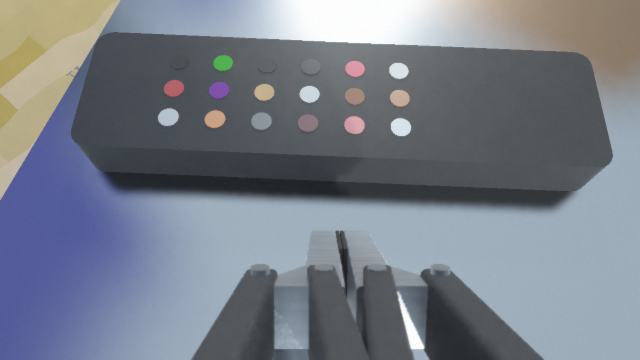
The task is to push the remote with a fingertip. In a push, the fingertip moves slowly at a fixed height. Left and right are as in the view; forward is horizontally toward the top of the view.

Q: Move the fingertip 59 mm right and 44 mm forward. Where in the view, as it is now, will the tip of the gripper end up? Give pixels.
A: (501, 136)

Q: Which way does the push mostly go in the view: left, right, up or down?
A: right

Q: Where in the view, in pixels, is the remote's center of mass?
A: (341, 111)

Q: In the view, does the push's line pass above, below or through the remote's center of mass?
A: Below it

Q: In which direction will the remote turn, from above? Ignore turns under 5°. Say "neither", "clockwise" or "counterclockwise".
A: counterclockwise
